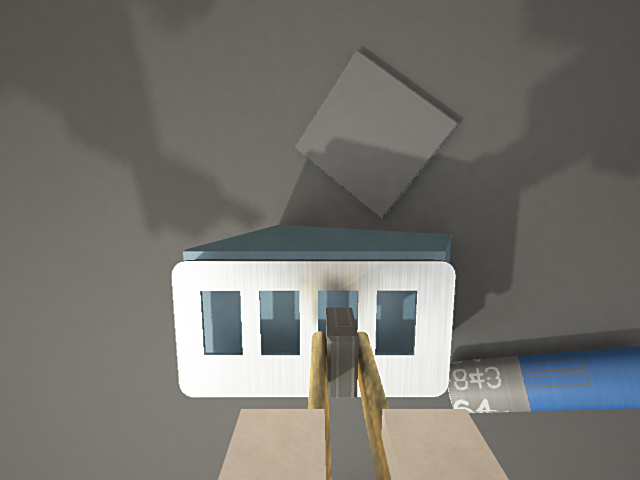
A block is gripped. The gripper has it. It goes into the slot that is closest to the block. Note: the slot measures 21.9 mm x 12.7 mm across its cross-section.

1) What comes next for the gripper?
It's lined up and straight, so slide it straight in.
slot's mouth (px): (337, 323)
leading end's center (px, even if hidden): (338, 332)
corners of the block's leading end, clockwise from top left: (328, 309), (348, 309), (347, 355), (328, 355)
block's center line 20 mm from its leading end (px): (342, 366)
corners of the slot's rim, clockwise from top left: (317, 290), (358, 290), (357, 355), (317, 355)
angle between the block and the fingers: 0°
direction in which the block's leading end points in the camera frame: [0.00, -0.18, 0.98]
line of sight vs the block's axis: 25°
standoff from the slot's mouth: 0.46 cm
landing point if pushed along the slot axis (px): (337, 326)
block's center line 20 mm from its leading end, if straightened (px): (342, 365)
